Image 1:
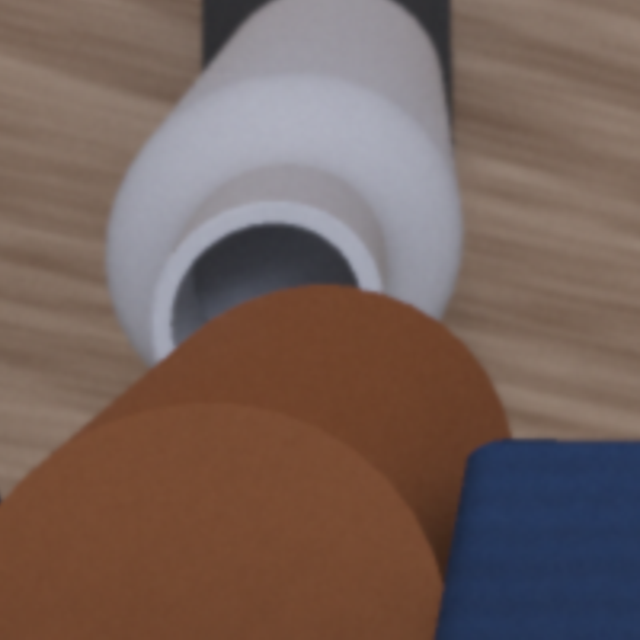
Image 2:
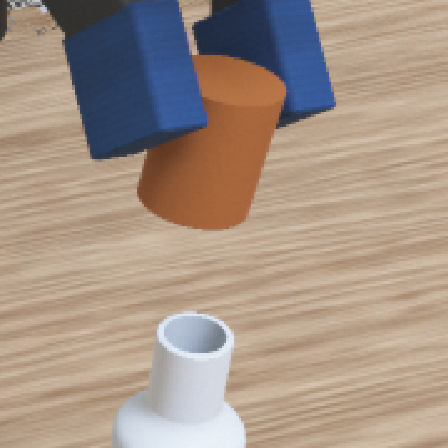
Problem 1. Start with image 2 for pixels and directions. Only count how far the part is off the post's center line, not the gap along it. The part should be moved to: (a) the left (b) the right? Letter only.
b
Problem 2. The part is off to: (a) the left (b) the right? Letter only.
a
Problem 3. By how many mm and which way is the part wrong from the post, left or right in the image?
4 mm left
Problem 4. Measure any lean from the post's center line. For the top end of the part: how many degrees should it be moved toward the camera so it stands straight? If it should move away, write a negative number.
+6°
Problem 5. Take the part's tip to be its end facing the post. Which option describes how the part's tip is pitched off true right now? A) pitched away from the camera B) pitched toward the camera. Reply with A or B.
B
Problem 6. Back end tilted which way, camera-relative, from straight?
Away from the camera.
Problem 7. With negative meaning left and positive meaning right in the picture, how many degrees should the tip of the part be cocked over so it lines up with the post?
7°
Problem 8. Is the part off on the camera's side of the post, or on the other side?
the camera's side
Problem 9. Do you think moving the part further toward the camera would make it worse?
Yes
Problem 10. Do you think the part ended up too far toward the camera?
Yes
